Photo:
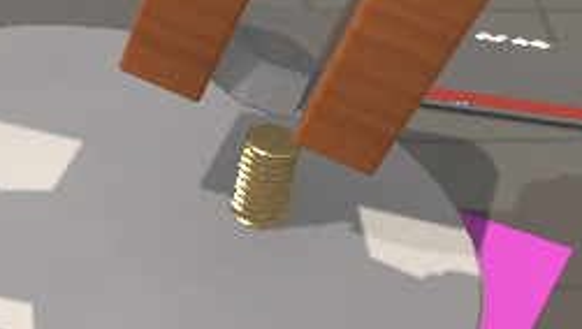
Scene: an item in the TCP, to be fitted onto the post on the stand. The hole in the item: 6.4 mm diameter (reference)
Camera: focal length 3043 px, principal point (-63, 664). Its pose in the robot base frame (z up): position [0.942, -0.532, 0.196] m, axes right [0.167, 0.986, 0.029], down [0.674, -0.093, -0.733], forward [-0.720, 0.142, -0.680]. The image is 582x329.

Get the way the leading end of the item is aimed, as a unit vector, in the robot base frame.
[0.11, -0.35, -0.93]

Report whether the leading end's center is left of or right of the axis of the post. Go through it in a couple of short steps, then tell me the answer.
Leading end at (255, 93), post at (273, 139)
Gap along the axis ≈ 4.5 mm
Pushed straight on, it lands at (247, 129)
Its miss has a component of 27.3 px left
Scale that way ≈ 9.7 px/mm
Offset = 27.3 / 9.7 = 2.8 mm
=> Left

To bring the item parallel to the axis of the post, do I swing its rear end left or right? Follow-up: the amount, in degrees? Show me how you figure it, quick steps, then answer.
Leading end at (255, 93)
10 mm back along its center line: (295, 5)
If it were straight, that would be at (273, 9)
The difference has a component of 21.1 px right
At about 9.98 px/mm, that's 21.1 / 9.98 = 2.1 mm
Its rear end leans asin(2.1 / 10) = 12° that way, so its leading end points left
=> 12° left

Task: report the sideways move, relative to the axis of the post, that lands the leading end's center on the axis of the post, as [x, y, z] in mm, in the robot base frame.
[1.7, 2.3, -0.2]

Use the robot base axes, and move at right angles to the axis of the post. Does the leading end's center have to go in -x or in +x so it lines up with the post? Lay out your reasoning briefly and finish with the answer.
Move right ≈ 2.8 mm, along [0.35, 0.93, -0.08]
Move away from the camera ≈ -0.8 mm, along [-0.93, 0.36, 0.02]
x: 2.8 × 0.35 + -0.8 × -0.93 = 1.7 mm
=> +x

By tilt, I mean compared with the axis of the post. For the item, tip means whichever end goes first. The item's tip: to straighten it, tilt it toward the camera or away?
Away, by 14°.

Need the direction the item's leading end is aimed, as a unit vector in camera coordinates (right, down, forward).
[-0.35, 0.79, 0.50]

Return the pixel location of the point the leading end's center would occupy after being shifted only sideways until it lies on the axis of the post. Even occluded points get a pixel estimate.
(281, 102)
